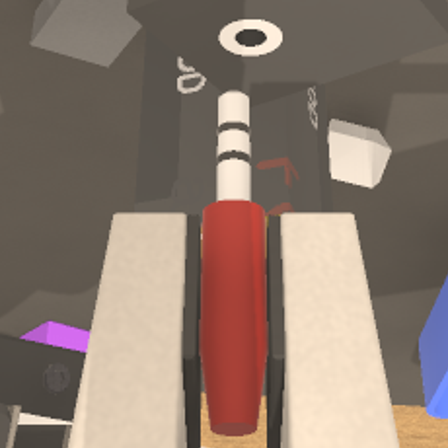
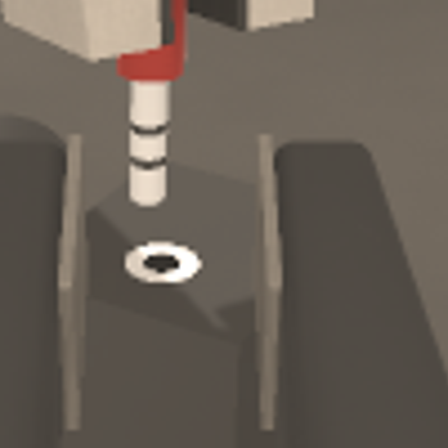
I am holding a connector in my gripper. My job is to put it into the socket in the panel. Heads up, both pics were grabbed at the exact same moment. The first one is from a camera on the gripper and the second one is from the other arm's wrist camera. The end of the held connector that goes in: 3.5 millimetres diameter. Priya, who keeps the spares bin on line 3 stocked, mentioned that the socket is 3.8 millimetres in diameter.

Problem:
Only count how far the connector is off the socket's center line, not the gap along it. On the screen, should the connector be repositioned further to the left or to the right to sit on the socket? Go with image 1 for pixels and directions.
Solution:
It should be repositioned further to the right.
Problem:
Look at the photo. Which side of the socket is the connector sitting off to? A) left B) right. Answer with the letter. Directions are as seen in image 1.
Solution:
A
